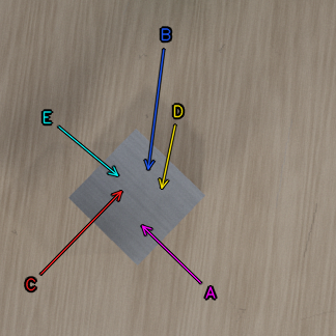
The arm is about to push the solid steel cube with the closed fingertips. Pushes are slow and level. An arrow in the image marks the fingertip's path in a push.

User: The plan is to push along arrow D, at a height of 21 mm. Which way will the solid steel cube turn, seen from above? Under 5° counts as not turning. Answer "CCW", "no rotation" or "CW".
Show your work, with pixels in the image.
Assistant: The push goes from (175, 125) to (161, 187).
In the image, it goes mostly down.
The center of mass is at (143, 196).
The push's line passes right of the center of mass.
Pushing down, right of the center of mass, turns it clockwise.
Answer: CW
